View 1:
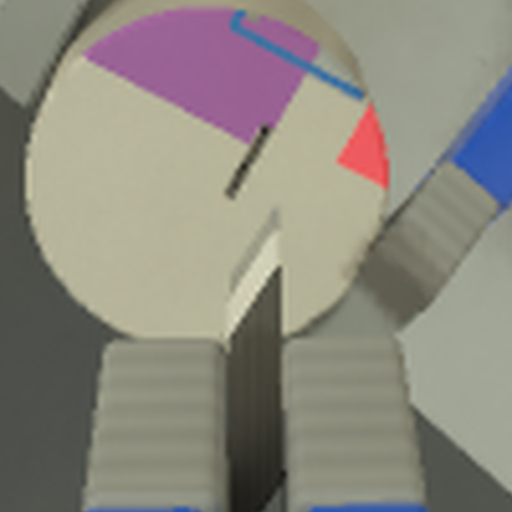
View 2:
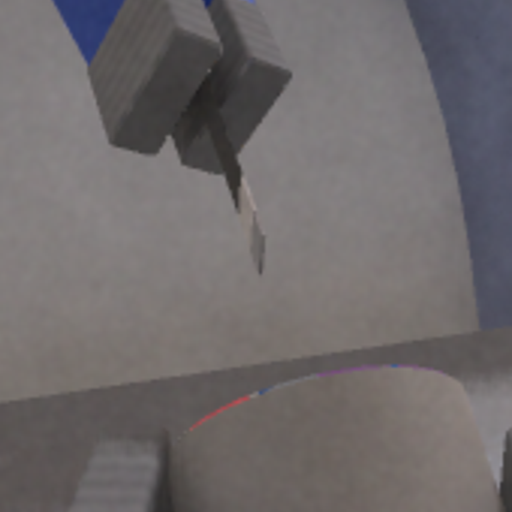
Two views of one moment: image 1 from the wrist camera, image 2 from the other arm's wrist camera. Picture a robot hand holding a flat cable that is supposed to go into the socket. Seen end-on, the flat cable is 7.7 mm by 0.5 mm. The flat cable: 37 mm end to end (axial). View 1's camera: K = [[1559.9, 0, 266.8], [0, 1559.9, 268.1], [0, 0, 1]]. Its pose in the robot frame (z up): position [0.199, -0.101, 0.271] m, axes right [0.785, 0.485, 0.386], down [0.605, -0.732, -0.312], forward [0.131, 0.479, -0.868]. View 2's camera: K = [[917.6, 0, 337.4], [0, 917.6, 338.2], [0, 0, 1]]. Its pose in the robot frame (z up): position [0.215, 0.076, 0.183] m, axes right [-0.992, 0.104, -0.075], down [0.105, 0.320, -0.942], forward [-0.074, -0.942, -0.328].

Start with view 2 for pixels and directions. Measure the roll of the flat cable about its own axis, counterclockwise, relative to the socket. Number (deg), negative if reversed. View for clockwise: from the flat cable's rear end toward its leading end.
-1

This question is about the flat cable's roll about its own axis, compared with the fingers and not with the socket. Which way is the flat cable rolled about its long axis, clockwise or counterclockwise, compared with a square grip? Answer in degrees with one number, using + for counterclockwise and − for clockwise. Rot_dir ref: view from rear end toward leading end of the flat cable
-30

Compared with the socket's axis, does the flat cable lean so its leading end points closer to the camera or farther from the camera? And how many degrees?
Closer, 7 degrees

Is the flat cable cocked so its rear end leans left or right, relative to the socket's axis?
Left

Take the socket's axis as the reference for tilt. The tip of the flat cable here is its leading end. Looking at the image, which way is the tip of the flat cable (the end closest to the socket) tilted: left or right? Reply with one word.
right
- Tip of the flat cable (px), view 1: (254, 243)
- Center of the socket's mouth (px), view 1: (248, 163)
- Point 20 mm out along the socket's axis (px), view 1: (252, 232)
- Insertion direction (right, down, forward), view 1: [-0.03, -0.36, 0.93]
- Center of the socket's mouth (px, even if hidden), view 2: (304, 422)
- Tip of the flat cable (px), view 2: (262, 255)
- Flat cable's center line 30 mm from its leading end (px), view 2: (205, 95)
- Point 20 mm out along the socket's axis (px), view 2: (267, 274)
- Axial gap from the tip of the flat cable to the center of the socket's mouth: 22.7 mm
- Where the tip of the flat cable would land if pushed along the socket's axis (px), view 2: (303, 421)
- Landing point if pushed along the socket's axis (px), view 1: (250, 163)

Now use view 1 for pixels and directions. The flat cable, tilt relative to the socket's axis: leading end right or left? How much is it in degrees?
Right, 1 degree
